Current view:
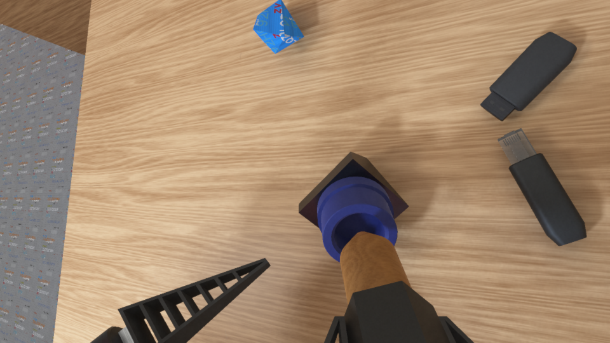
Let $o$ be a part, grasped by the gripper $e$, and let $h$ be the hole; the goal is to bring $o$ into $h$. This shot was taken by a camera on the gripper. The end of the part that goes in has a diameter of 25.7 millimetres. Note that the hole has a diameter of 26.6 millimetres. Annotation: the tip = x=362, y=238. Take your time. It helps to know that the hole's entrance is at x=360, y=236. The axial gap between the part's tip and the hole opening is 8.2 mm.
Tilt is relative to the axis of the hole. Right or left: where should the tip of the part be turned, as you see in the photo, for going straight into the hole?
right

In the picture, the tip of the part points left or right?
left

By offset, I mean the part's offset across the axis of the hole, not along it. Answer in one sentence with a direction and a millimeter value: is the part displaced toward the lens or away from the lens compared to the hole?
It is displaced 4.7 mm toward the lens.

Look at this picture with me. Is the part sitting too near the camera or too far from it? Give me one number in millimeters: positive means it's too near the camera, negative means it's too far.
+4.7 mm

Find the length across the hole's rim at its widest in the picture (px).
51 px

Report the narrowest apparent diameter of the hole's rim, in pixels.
42 px

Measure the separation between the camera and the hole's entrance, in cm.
19.4 cm

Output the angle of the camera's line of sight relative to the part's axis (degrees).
37°

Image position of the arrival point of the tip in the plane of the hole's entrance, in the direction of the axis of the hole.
x=359, y=228

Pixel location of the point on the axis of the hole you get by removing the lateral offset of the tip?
x=362, y=246
